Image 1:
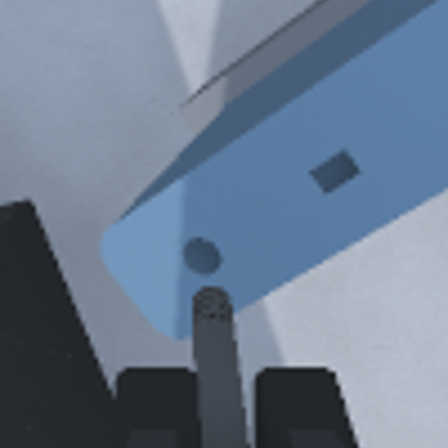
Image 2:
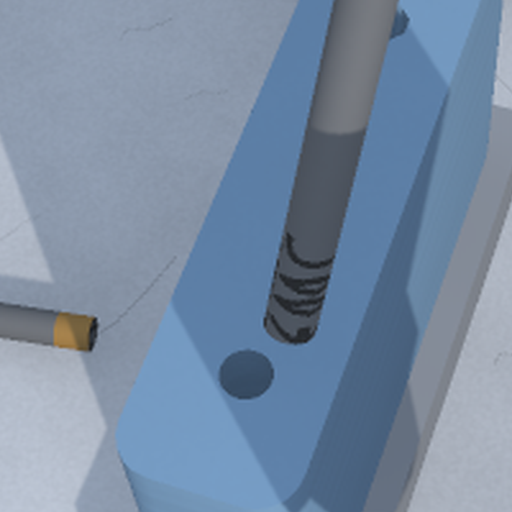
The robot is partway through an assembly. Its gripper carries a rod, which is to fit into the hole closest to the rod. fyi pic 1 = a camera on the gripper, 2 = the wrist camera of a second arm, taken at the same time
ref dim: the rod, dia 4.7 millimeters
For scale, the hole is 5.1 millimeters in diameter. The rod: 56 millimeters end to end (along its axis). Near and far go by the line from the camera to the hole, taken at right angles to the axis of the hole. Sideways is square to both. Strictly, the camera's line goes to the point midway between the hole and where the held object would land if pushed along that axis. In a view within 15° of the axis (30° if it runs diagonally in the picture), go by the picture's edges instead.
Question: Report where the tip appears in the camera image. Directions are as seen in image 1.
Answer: (211, 304)

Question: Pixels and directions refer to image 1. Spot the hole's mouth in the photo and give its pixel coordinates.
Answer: (201, 256)

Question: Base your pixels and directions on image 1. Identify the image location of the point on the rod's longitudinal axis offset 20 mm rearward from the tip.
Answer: (216, 368)

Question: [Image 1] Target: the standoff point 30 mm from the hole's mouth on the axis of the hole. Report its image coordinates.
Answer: (105, 380)

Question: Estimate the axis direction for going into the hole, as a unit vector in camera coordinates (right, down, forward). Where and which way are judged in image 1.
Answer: [0.35, -0.50, 0.79]

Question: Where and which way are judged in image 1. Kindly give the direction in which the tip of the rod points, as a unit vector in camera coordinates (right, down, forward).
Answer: [0.00, -0.37, 0.93]

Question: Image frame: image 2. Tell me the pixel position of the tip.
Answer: (290, 326)

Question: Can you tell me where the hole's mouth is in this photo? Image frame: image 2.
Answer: (246, 374)

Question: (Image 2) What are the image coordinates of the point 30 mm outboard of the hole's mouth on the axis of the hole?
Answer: (218, 205)

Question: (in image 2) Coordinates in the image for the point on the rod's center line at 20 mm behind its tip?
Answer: (332, 146)

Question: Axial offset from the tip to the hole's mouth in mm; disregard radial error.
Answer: 8.2 mm

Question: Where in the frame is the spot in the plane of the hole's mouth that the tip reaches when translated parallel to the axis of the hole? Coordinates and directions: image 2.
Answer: (294, 366)

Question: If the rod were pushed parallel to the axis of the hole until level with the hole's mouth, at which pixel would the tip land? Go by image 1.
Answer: (233, 273)

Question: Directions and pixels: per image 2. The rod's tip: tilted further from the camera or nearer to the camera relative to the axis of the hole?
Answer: nearer

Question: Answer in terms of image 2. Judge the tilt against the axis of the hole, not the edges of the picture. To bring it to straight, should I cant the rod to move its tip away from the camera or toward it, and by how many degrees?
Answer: Tip away from the camera, 18°

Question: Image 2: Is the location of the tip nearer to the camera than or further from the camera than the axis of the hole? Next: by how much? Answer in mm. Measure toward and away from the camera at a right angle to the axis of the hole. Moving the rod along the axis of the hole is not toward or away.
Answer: 0.2 mm further

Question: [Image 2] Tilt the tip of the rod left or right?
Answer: Right

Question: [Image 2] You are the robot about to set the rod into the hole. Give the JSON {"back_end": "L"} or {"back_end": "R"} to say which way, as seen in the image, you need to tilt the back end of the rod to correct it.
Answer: {"back_end": "L"}
